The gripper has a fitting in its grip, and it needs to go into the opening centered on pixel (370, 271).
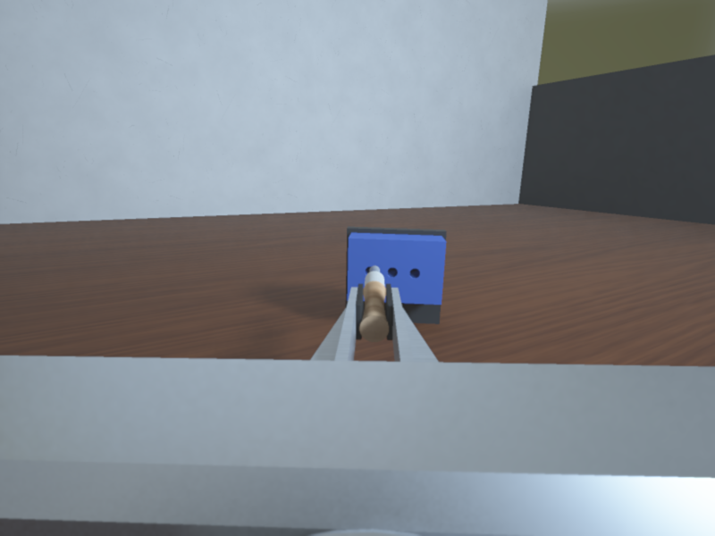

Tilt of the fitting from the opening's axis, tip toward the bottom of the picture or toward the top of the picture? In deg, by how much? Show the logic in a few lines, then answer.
Tip at [374, 270]
50 mm back along its center line: [374, 307]
If it were straight, that would be at [370, 303]
The difference has a component of 3.6 px toward the bottom of the picture
At about 2.54 px/mm, that's 3.6 / 2.54 = 1.4 mm
Its back end leans asin(1.4 / 50) = 2° that way, so its tip points toward the top of the picture
Final answer: up, 2°
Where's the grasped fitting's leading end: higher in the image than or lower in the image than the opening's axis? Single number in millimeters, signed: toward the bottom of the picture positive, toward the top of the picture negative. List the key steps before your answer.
Tip at [374, 270], opening at [370, 271]
Gap along the axis ≈ 28.2 mm
Pushed straight in, it lands at [376, 258]
Its miss has a component of 13.6 px toward the top of the picture
Scale that way ≈ 1.73 px/mm
Offset = 13.6 / 1.73 = 7.9 mm
Final answer: -7.9
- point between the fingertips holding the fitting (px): [374, 299]
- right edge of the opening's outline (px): [375, 271]
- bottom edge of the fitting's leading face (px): [374, 275]
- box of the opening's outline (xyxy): [364, 266, 375, 276]
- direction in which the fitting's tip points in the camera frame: [0.04, -0.27, 0.96]
